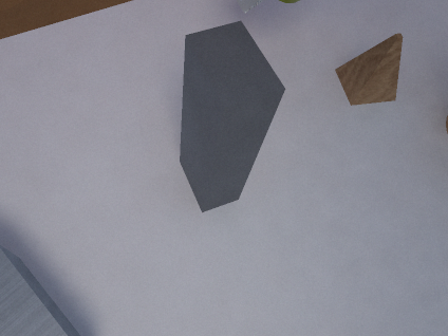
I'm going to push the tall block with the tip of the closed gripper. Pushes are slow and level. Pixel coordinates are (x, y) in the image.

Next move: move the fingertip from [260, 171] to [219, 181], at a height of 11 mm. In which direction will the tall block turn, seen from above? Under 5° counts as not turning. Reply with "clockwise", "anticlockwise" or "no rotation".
clockwise
